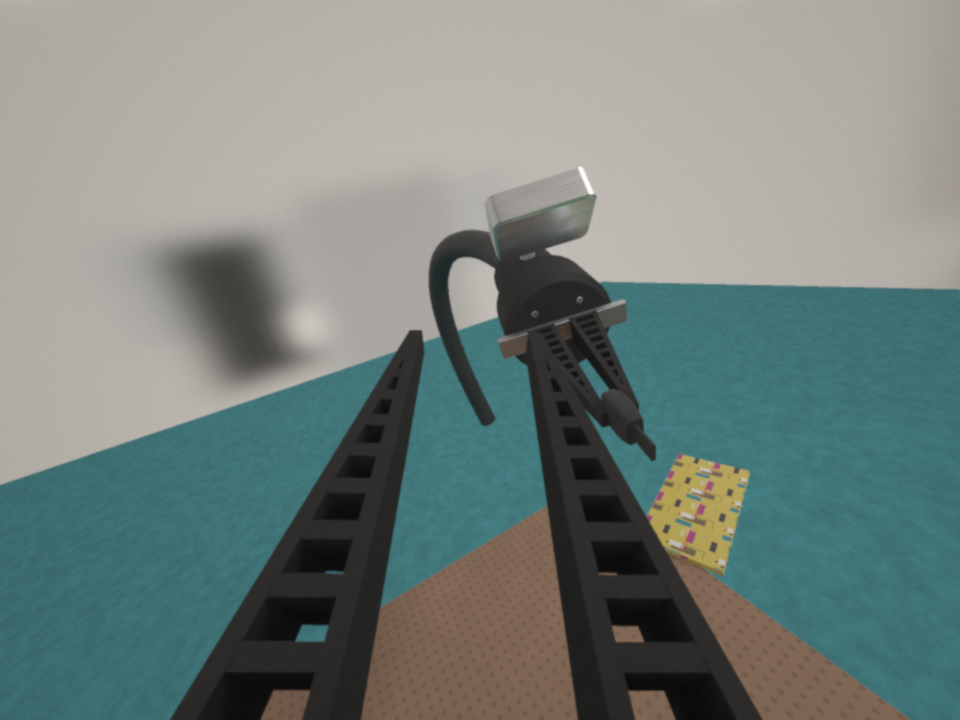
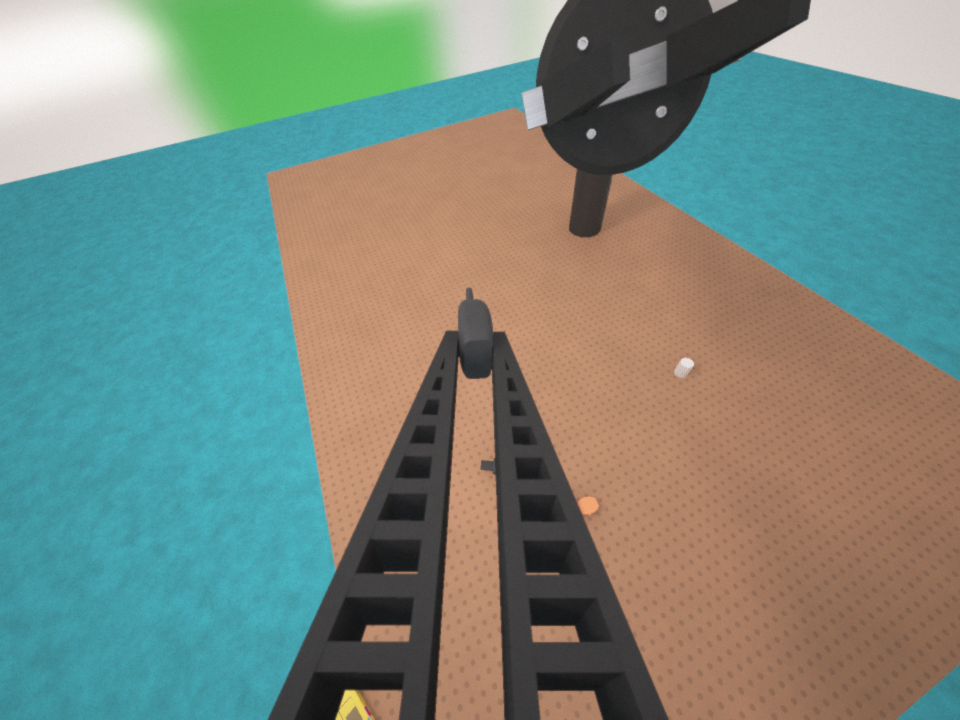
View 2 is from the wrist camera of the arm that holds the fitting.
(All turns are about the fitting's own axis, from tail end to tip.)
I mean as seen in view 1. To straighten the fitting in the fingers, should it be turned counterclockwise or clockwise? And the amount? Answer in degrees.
0.0°
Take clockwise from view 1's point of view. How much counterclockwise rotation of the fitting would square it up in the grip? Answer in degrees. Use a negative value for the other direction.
0.0
